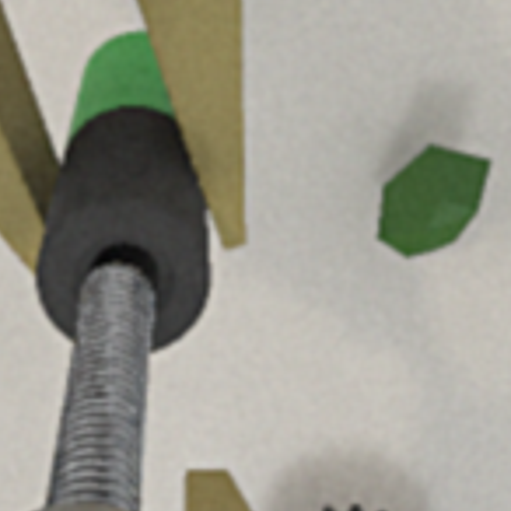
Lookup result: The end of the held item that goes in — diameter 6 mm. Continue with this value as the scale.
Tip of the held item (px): (117, 295)
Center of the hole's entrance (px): (123, 281)
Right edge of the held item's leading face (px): (152, 298)
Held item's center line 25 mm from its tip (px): (96, 476)
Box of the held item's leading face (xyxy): [82, 263, 152, 326]
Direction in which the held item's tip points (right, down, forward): [-0.01, -0.33, 0.94]
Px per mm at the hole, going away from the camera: 10.0
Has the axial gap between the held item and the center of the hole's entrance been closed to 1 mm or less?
No
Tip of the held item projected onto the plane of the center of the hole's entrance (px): (122, 244)
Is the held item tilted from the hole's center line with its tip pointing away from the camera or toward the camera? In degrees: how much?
0 degrees
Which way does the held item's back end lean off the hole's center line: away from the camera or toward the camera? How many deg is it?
0 degrees
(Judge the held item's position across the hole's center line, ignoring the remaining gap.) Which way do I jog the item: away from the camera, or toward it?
away
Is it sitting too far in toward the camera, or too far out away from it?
Too far in toward the camera
